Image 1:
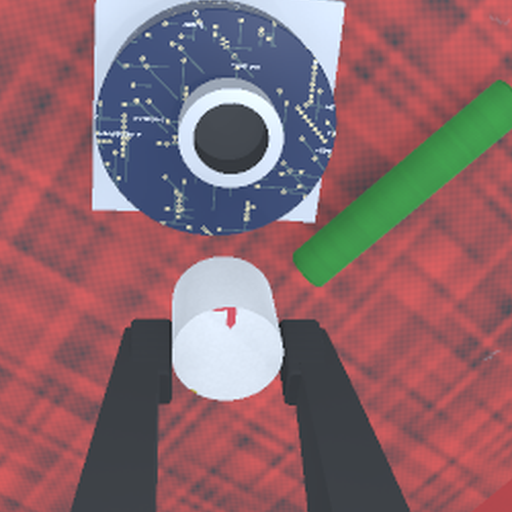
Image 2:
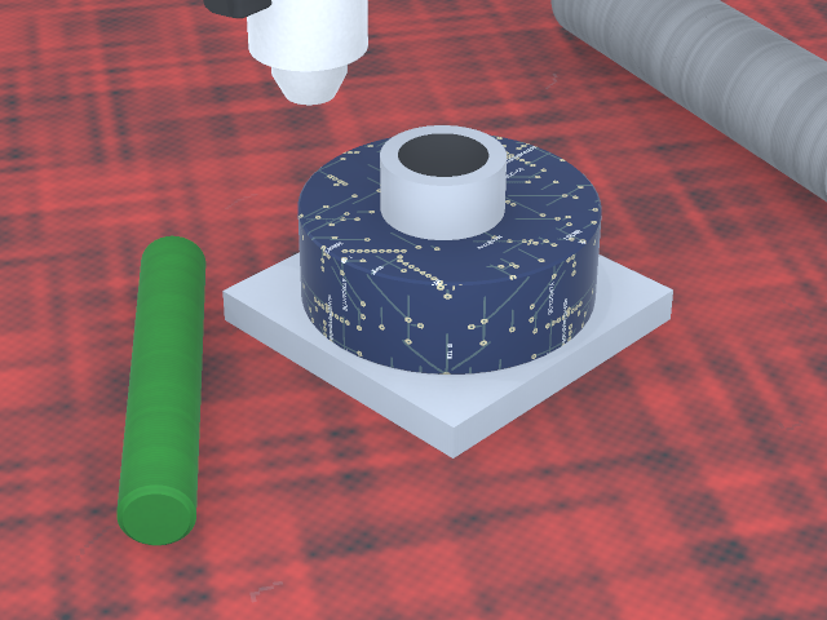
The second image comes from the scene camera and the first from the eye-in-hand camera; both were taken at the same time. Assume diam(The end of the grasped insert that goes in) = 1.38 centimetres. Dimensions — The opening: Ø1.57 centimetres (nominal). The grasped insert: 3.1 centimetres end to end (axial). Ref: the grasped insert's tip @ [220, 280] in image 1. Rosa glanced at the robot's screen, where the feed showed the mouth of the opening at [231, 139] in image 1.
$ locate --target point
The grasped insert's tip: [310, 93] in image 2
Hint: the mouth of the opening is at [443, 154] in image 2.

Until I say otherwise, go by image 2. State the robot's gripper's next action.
Shift the grasped insert 23 mm right and 24 mm toward the camera. Then guide it straight in.
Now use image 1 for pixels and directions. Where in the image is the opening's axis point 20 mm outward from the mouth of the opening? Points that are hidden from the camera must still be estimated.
[238, 170]
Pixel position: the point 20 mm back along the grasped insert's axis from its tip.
[224, 326]
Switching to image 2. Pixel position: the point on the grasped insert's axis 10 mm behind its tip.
[308, 43]
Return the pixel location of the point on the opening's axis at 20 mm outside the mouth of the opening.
[444, 48]
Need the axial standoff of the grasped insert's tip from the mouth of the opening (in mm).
0
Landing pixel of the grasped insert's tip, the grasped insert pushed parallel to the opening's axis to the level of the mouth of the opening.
[310, 94]
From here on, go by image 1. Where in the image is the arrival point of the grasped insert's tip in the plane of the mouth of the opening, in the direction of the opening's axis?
[220, 279]
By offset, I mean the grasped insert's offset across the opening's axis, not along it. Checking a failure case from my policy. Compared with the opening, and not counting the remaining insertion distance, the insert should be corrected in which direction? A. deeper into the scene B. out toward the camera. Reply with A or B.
B
